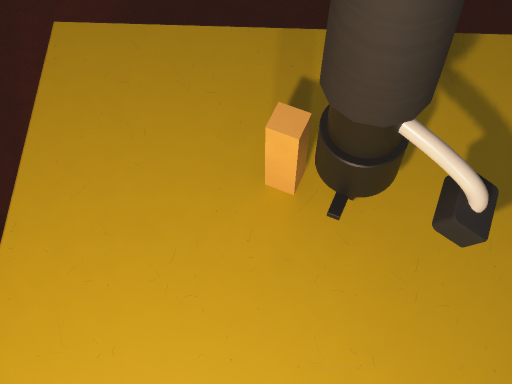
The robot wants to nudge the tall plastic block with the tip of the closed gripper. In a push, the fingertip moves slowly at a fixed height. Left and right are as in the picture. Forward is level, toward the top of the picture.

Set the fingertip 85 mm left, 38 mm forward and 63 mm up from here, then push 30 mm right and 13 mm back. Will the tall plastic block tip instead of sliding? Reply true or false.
true
